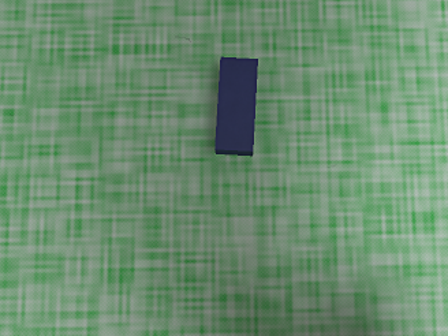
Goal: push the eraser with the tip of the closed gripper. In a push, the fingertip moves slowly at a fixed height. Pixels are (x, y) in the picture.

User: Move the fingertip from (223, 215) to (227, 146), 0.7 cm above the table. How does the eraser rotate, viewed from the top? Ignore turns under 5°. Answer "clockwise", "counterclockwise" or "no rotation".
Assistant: no rotation
